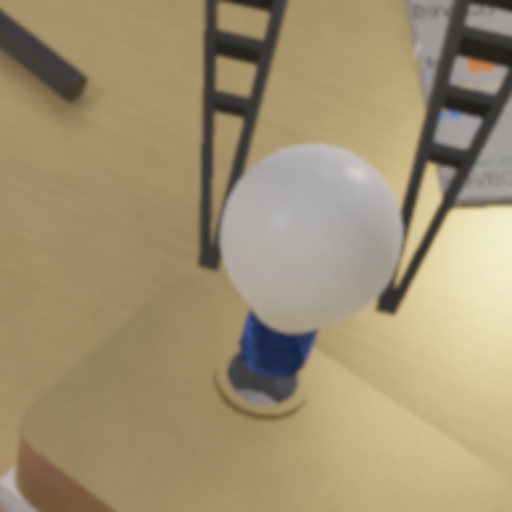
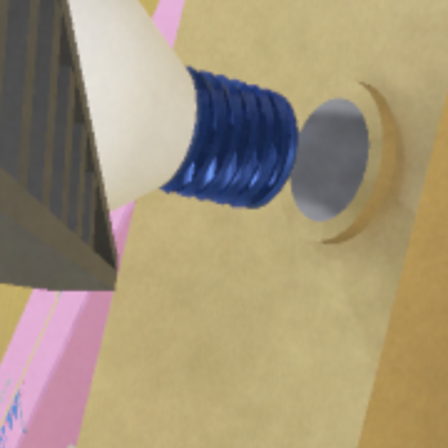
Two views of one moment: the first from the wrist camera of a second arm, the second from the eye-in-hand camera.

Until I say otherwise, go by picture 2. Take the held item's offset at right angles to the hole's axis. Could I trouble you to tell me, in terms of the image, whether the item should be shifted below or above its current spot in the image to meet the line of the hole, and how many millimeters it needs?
Above, 1 mm
